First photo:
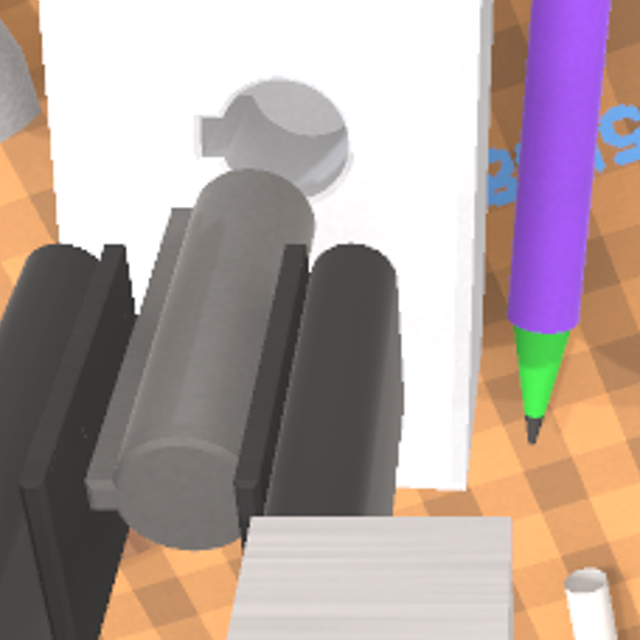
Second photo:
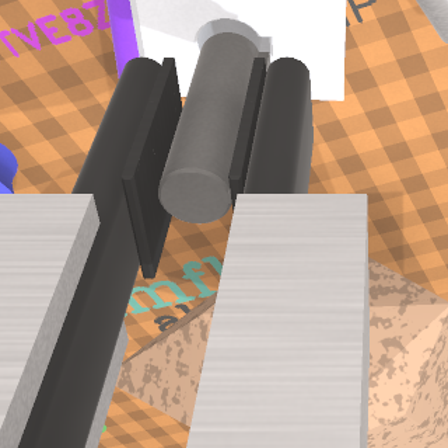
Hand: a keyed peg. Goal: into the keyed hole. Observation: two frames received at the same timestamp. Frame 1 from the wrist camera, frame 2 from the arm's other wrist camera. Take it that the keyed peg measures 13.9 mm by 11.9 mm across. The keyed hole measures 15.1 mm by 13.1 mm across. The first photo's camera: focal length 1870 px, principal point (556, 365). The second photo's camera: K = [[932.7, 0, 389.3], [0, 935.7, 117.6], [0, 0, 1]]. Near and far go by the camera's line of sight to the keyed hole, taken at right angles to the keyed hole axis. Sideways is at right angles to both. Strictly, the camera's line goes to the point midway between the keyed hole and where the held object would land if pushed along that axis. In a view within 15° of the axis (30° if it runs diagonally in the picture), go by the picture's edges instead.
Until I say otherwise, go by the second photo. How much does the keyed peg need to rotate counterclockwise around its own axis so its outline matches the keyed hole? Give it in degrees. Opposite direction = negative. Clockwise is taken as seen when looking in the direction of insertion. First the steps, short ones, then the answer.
Across its tip, its midline runs from (198, 56) to (263, 56)
Matched to the keyed hole, that would run from (198, 55) to (263, 58)
So it's rolled about 3° counterclockwise
=> -3
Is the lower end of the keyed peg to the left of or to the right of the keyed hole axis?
Right
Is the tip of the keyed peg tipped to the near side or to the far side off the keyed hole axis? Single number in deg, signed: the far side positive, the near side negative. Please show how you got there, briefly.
Tip at (230, 56)
30 mm back along its center line: (206, 150)
If it were straight, that would be at (212, 166)
The difference has a component of 14.2 px to the near side
At about 3.97 px/mm, that's 14.2 / 3.97 = 3.6 mm
Its back end leans asin(3.6 / 30) = 7° that way, so its tip points to the far side
=> 7
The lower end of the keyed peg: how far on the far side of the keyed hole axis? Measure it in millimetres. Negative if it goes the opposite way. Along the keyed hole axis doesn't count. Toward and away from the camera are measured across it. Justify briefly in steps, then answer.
The second photo: tip at (230, 56), keyed hole at (228, 45)
The first photo: tip at (255, 218), keyed hole at (283, 143)
Let g be the gap along the axis, d the offset away from the second photo's camera, and s the offset to the right in the second photo
s ≈ 0.7 mm
In the second photo it looks 2.1 mm out along the axis: 0.64 g + 0.77 d = 2.1
In the first photo it looks 7.9 mm out along the axis: 0.4 g - 0.9 d + 0.15 s = 7.9
Solving: g = 8.9 mm, d = -4.7 mm
=> -4.7
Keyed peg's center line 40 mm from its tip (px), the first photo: (190, 478)
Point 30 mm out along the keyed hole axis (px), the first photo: (233, 273)
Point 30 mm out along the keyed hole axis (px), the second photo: (211, 148)
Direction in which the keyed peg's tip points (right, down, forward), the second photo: [0.00, -0.59, 0.81]
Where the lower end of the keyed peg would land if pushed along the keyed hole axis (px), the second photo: (235, 29)
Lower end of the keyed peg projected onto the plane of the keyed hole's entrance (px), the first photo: (268, 183)
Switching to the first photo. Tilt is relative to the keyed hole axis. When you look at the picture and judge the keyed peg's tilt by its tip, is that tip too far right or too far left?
The tip is too far left.
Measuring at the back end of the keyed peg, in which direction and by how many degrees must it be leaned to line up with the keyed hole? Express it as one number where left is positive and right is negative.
+4°
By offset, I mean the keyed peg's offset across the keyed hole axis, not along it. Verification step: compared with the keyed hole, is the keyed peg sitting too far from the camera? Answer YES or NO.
YES
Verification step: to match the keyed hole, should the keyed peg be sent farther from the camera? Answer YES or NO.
NO
